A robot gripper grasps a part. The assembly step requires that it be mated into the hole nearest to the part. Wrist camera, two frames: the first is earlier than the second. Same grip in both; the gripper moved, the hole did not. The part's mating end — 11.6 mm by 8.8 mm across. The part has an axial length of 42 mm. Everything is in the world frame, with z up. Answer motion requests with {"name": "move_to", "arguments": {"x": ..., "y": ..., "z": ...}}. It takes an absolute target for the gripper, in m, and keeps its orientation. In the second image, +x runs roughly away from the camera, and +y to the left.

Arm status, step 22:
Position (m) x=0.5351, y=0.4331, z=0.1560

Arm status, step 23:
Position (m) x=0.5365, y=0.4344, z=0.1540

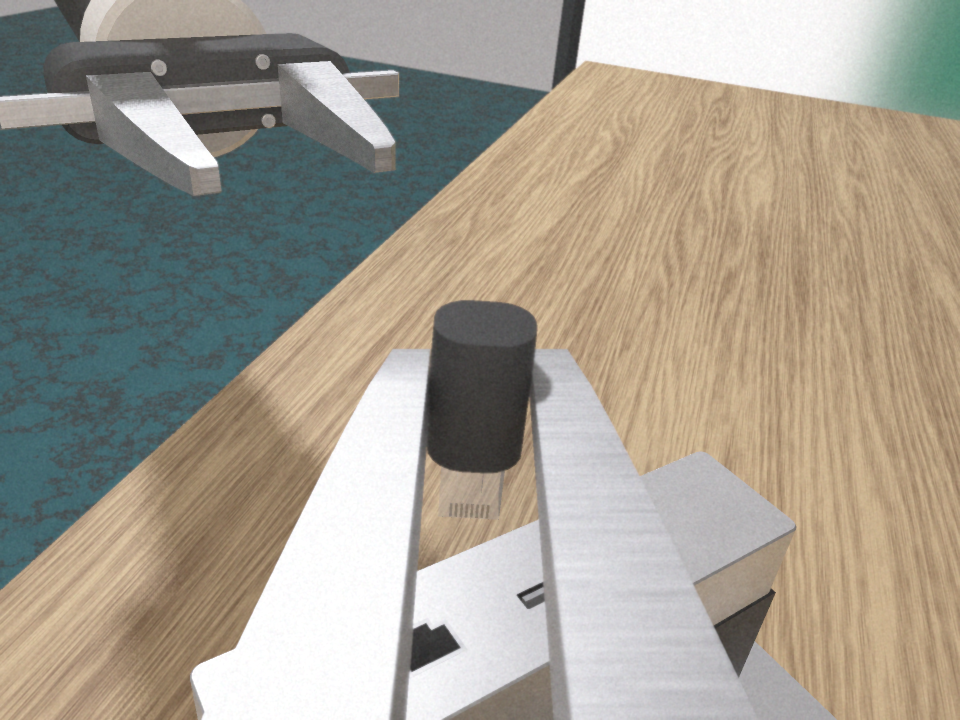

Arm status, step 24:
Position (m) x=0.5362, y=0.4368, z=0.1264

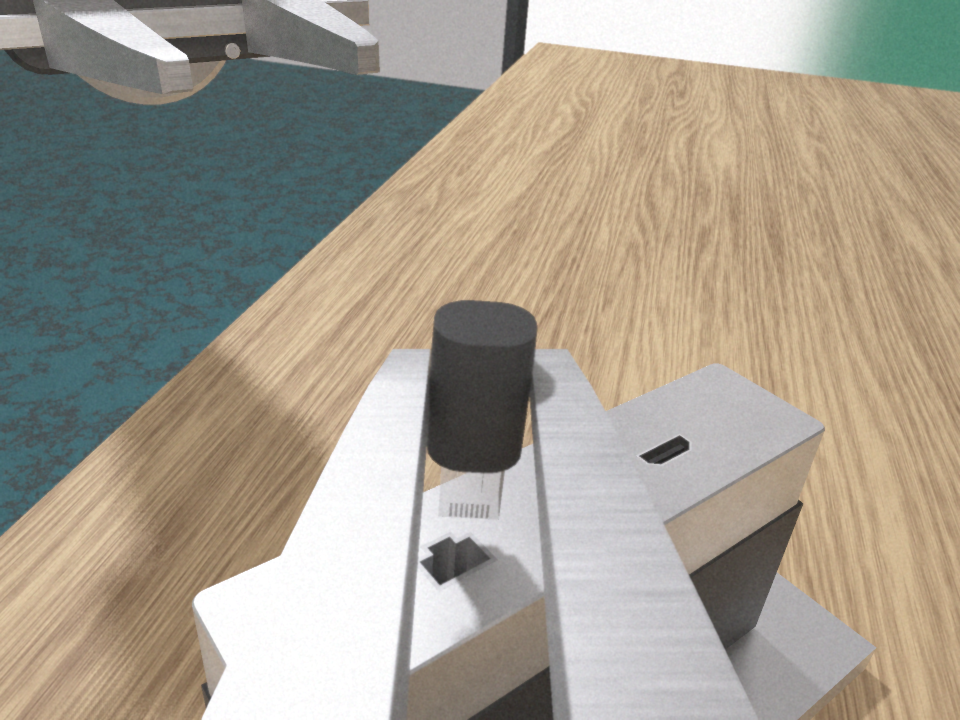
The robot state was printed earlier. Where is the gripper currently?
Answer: x=0.5362, y=0.4368, z=0.1264

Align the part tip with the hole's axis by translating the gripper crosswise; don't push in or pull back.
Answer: {"name": "move_to", "arguments": {"x": 0.5303, "y": 0.4392, "z": 0.1264}}

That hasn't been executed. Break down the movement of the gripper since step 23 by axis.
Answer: x=-0.0003, y=0.0024, z=-0.0276
